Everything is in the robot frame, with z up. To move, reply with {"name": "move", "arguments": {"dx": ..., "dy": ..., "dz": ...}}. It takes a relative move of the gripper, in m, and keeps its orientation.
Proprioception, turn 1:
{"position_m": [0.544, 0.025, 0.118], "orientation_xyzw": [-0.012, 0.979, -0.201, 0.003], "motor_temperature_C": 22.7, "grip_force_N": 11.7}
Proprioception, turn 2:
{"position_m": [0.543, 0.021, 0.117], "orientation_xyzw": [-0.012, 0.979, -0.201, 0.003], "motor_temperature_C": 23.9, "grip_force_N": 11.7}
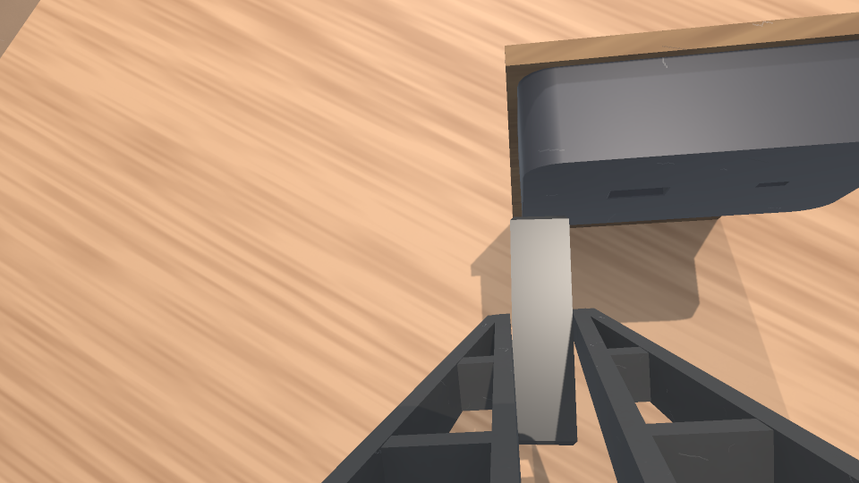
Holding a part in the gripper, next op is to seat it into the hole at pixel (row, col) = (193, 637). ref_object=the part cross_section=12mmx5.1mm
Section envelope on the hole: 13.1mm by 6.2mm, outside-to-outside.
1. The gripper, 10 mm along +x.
{"name": "move", "arguments": {"dx": 0.010, "dy": 0.000, "dz": 0.000}}
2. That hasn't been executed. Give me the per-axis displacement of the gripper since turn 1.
[-0.001, -0.004, -0.001]
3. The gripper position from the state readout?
[0.543, 0.021, 0.117]
